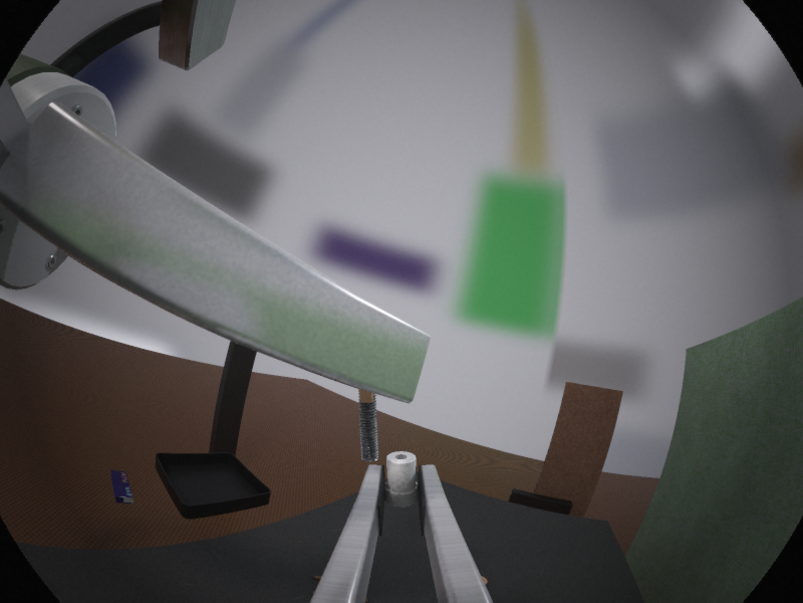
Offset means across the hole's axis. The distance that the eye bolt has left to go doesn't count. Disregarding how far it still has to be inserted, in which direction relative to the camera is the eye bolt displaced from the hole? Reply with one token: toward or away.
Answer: toward

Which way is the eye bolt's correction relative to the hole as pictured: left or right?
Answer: Right

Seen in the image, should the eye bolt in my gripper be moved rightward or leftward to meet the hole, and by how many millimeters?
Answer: Rightward, 12.9 mm

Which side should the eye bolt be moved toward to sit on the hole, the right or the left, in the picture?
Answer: right
